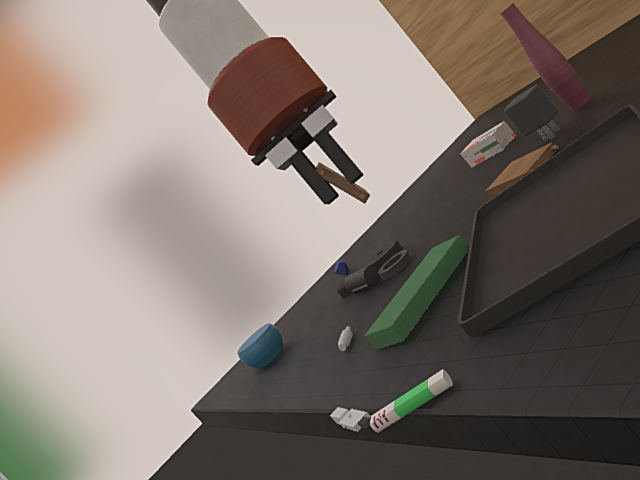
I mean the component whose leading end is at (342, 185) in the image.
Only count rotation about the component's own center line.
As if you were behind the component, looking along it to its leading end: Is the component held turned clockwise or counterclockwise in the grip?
clockwise
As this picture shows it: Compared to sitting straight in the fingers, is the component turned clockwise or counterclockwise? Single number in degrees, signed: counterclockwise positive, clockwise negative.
19
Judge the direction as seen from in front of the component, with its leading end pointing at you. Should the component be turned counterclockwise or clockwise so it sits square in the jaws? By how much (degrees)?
19 degrees clockwise
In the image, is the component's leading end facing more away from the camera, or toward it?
toward
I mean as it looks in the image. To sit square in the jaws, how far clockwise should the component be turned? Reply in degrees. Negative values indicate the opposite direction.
19
